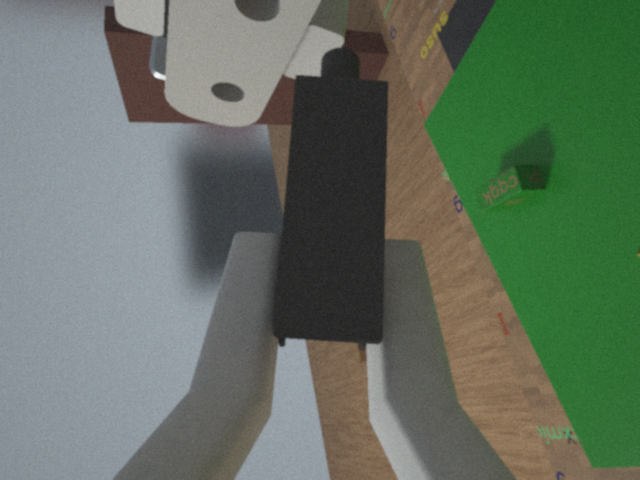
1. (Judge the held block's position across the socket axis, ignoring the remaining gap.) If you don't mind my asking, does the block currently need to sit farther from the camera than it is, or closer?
closer
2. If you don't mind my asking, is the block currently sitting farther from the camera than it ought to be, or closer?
farther
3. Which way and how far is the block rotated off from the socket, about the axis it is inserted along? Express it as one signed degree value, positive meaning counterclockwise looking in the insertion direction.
+22°
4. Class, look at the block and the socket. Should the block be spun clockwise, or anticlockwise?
clockwise
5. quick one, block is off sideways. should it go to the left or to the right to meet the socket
to the left
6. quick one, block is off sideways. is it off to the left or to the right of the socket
to the right
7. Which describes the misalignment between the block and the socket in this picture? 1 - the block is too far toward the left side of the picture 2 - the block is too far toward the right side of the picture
2
